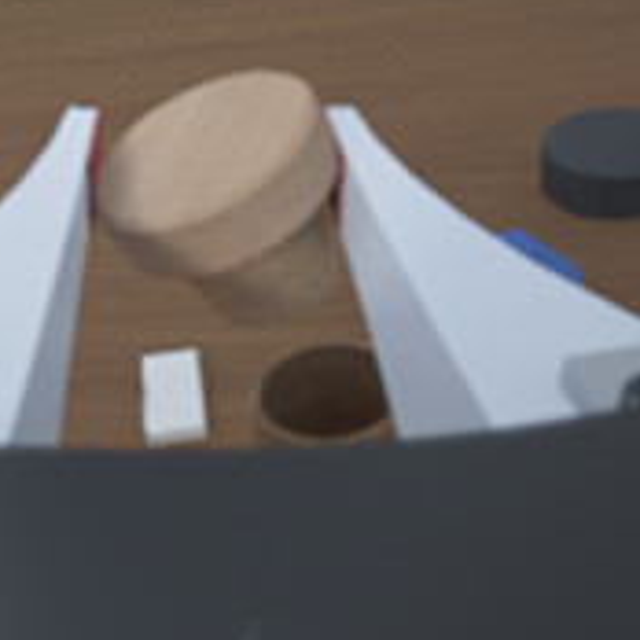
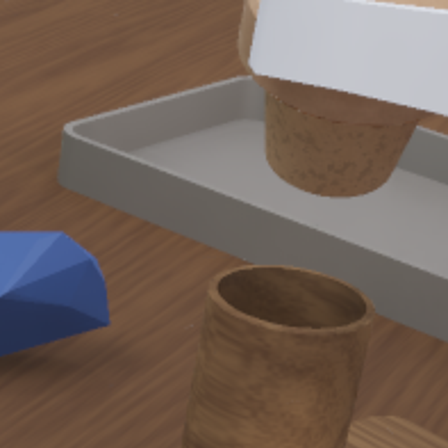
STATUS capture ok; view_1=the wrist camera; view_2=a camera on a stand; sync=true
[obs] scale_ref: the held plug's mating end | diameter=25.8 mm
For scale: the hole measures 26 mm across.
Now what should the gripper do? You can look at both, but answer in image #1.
Swing the held plug's upper end 17° to the right and 6° further from the camera, pivoting on its bottom. Move the held plug 7 mm to the right and 3 mm further from the camera. Then push it straight in.

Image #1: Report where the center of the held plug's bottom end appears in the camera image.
(277, 280)

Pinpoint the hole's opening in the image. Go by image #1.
(330, 388)

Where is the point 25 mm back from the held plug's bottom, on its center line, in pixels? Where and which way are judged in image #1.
(211, 165)

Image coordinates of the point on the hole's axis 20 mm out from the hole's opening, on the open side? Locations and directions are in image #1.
(322, 303)

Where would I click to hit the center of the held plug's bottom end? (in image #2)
(329, 157)

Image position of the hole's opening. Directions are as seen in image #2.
(291, 296)

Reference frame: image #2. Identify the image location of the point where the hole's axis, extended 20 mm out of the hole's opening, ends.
(313, 187)

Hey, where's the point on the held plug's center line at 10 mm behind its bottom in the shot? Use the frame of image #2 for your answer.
(341, 105)

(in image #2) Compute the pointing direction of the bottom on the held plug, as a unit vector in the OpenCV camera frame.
[-0.02, 0.65, 0.76]

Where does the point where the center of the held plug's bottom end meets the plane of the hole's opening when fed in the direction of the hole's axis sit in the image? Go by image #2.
(297, 314)

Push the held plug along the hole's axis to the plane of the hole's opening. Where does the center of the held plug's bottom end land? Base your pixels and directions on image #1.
(292, 404)

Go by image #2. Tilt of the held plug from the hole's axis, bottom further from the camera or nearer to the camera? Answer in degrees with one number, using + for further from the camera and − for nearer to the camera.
18

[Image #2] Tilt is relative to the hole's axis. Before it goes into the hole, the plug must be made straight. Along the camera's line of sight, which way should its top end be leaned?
Away from the camera
